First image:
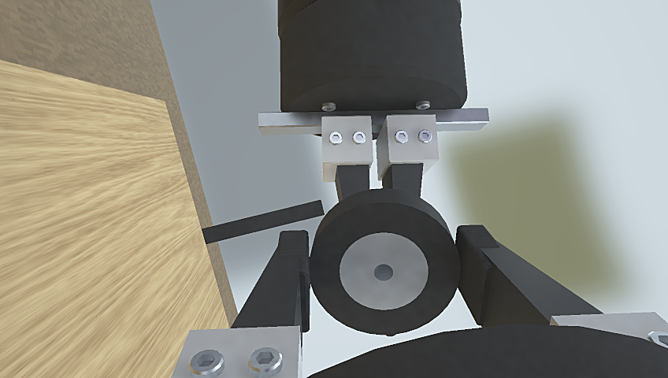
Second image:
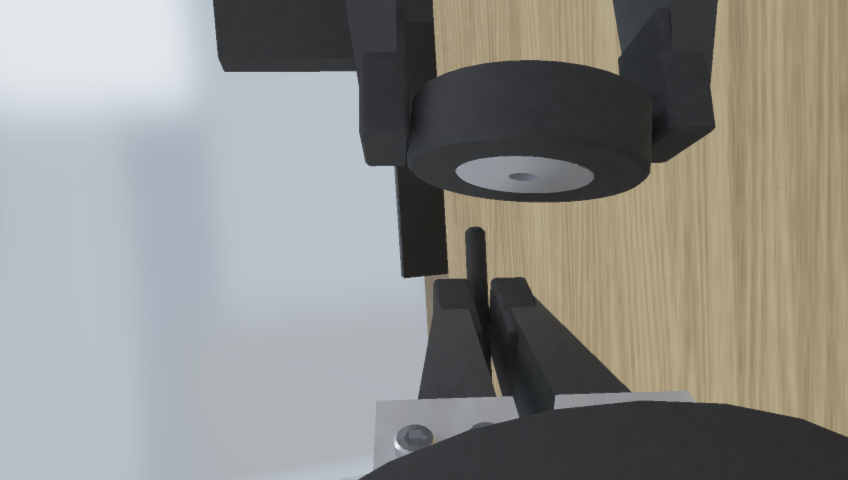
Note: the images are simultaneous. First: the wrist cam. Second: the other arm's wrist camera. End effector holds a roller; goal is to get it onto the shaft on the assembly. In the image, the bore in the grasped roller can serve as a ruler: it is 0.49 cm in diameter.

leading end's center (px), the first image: (382, 252)
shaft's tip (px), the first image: (391, 333)
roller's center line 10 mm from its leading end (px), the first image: (383, 271)
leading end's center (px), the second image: (523, 177)
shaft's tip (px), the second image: (474, 227)
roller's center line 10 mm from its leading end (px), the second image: (527, 119)
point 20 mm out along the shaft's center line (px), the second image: (471, 140)
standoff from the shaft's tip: 2.3 mm
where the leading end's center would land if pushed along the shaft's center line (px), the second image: (524, 190)
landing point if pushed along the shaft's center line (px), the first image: (380, 248)
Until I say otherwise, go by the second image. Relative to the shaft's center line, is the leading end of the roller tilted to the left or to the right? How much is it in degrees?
left, 7°
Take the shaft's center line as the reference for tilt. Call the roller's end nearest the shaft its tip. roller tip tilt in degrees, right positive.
-7
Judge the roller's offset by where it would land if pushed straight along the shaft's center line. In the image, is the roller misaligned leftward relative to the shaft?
No
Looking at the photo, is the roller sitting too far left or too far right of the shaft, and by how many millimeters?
Too far right, 9.5 mm
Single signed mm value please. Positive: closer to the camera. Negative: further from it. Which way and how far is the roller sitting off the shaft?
29.1
